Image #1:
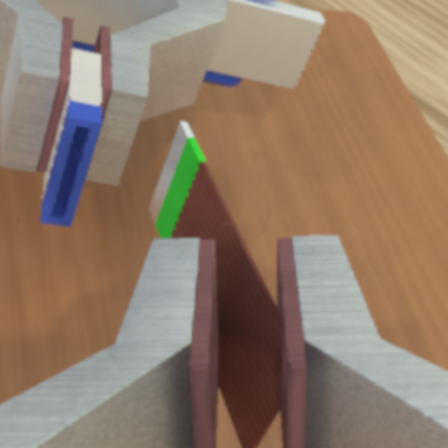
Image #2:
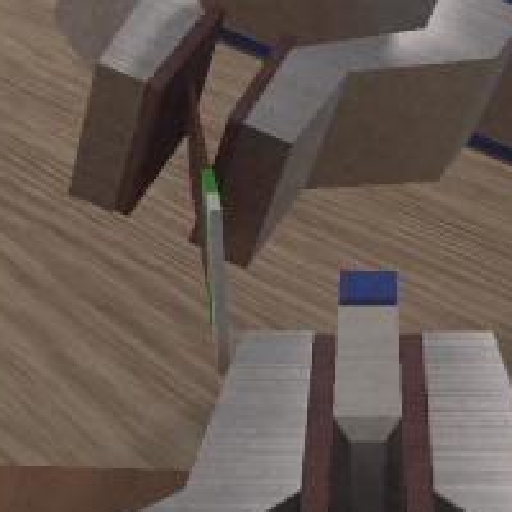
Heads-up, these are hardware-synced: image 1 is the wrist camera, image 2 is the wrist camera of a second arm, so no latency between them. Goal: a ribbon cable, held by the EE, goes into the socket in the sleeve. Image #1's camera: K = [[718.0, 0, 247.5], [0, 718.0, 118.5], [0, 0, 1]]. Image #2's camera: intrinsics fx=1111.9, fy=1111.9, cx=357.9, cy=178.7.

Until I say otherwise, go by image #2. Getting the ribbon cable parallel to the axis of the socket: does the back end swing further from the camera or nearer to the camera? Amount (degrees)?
2 deg nearer
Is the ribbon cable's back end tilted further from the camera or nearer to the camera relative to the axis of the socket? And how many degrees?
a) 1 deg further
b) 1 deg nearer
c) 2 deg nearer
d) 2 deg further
d
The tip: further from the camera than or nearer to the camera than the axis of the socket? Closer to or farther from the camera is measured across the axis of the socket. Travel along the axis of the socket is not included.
Nearer
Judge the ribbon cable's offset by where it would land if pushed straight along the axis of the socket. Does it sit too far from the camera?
No.
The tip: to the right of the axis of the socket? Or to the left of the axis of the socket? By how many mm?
16 mm left
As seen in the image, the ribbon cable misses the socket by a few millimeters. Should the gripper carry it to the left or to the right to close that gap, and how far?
To the right, 16 mm
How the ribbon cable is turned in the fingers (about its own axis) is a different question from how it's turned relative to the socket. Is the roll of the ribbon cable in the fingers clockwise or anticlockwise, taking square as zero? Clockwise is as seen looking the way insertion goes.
Clockwise
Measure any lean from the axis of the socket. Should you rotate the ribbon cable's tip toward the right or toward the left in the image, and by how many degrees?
Toward the left, 12°
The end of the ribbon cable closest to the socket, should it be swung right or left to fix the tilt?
It should be swung left.
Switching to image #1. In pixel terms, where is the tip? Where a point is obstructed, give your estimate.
(167, 166)
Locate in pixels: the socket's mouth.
(69, 175)
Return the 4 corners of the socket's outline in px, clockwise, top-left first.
(76, 127), (89, 129), (63, 219), (51, 217)
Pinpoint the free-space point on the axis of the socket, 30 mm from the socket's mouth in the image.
(64, 313)
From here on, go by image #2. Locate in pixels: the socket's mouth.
(367, 371)
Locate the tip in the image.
(219, 295)
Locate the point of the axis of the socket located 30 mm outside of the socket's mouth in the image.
(368, 231)
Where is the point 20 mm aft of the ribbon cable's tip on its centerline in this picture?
(204, 209)
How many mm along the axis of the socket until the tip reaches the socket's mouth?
3 mm
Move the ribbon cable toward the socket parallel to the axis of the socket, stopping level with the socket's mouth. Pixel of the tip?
(216, 309)
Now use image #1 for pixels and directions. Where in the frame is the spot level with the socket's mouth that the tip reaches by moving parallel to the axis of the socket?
(165, 157)
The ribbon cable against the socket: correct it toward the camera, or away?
away
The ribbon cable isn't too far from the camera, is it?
No, it isn't.
